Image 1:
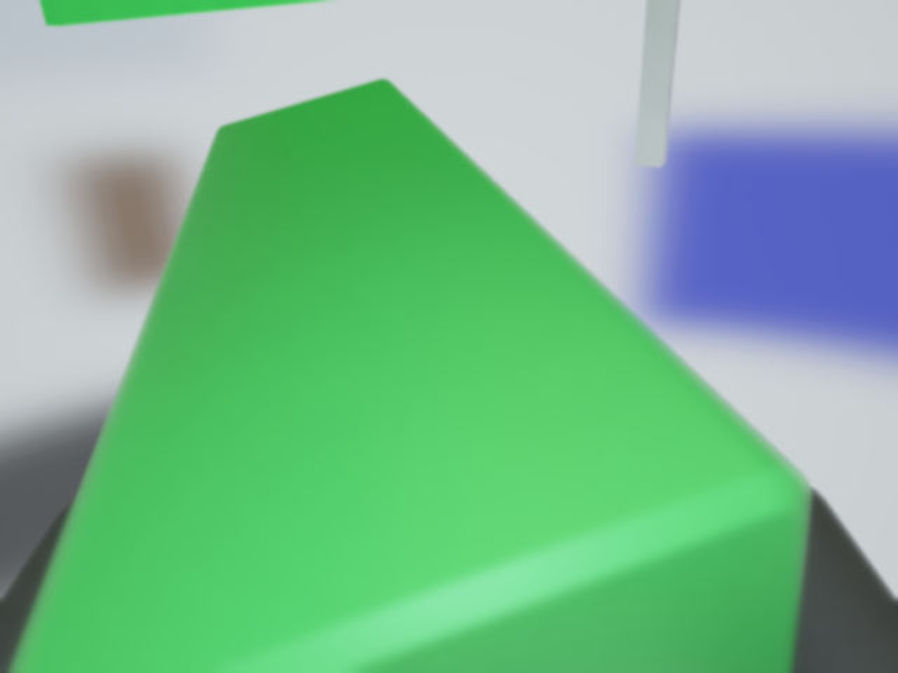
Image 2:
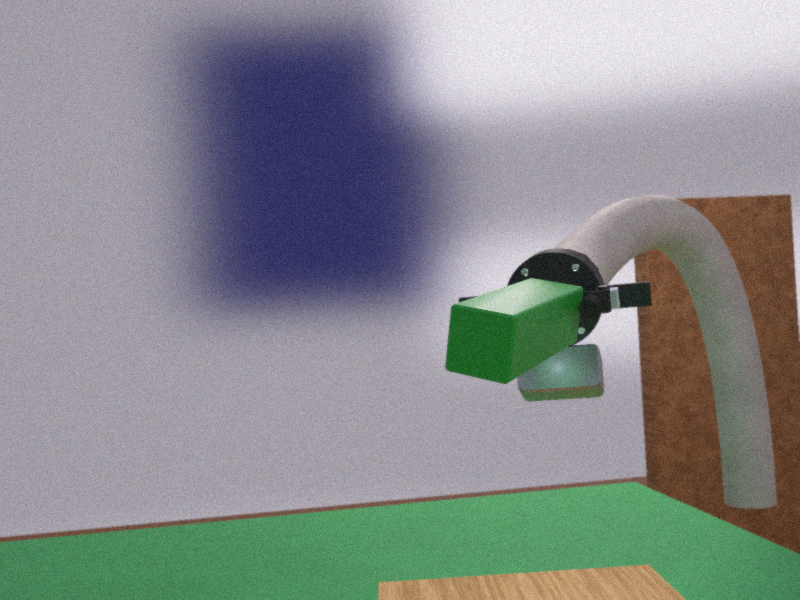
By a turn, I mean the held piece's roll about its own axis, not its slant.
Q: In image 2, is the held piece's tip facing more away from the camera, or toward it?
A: toward

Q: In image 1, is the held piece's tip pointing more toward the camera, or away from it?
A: away

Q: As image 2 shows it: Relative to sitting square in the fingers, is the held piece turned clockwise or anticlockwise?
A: clockwise
